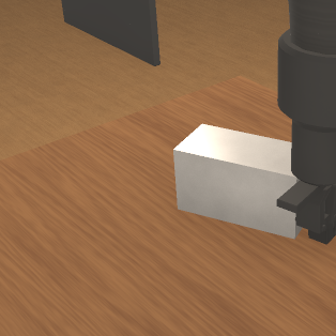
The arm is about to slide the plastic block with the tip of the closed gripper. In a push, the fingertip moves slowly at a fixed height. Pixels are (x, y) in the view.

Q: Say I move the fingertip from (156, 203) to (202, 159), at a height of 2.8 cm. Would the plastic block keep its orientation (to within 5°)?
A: No
